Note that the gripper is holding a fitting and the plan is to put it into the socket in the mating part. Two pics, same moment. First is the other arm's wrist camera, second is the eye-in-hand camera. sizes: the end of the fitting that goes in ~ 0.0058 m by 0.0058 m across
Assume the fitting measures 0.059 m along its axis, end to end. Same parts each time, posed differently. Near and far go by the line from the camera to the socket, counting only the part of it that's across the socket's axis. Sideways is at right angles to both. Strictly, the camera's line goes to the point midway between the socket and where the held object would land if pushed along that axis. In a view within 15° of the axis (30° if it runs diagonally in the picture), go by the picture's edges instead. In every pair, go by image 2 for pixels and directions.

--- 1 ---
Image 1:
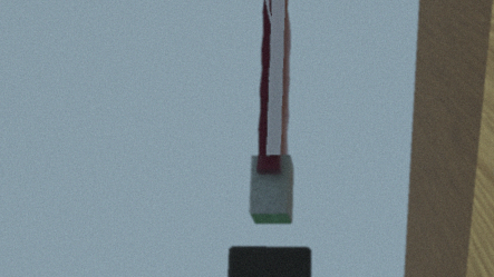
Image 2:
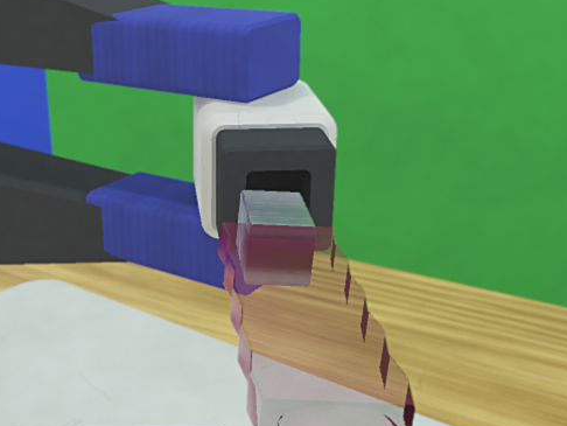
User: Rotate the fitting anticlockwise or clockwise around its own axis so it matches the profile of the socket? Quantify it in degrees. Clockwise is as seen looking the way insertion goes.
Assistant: 4 degrees anticlockwise
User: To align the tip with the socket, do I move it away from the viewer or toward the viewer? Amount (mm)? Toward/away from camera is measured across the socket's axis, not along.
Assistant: 0.7 mm away

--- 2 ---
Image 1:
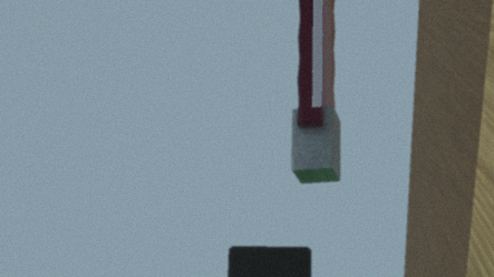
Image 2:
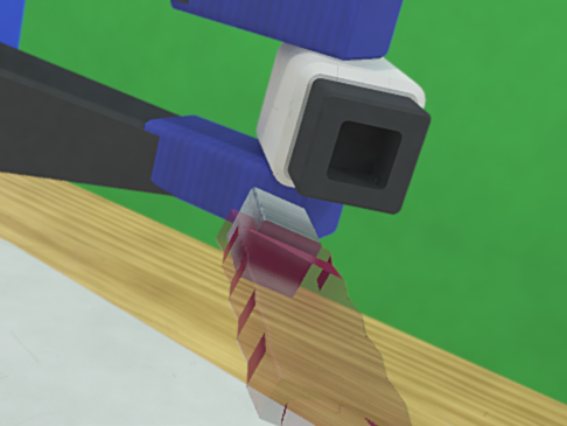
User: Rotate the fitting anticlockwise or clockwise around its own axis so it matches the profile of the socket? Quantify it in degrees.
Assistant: 12 degrees anticlockwise
